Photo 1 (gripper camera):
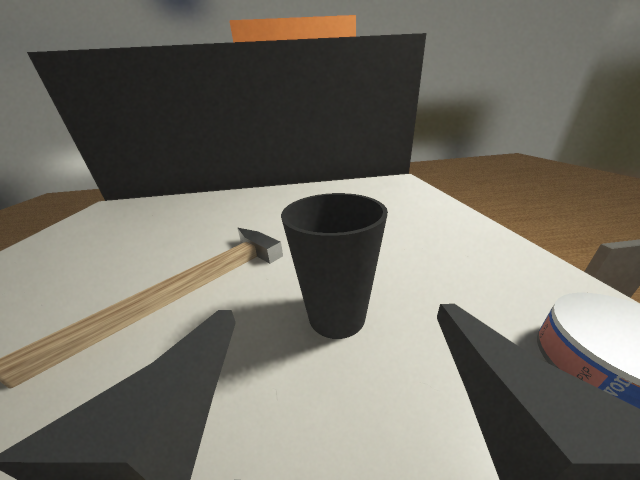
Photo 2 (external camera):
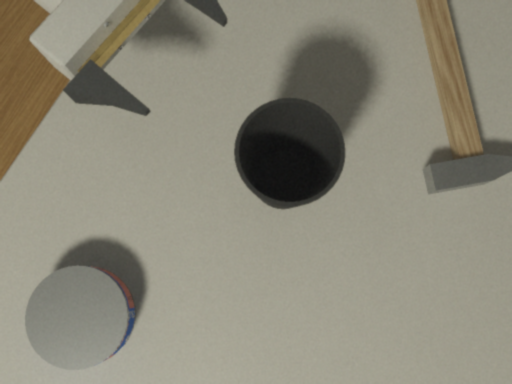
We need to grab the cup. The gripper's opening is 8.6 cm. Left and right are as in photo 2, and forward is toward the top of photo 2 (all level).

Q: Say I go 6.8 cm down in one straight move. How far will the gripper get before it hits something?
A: All the way
